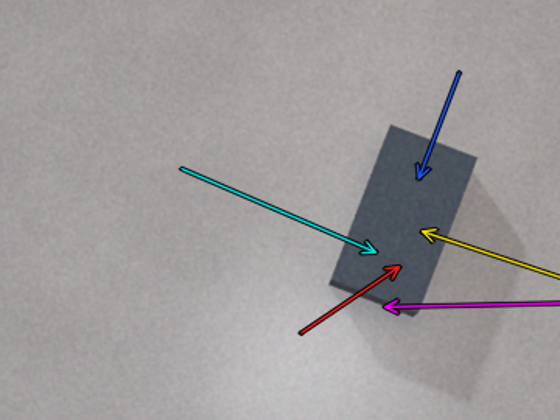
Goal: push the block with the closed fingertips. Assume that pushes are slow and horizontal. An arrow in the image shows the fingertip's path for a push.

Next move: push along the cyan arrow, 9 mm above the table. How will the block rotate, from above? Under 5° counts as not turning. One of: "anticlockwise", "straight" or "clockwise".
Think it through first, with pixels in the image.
The push goes from [181, 168] to [375, 252].
In the image, it goes mostly right.
The center of mass is at [401, 222].
The push's line passes below the center of mass.
Pushing right, below the center of mass, turns it counterclockwise.
Answer: anticlockwise
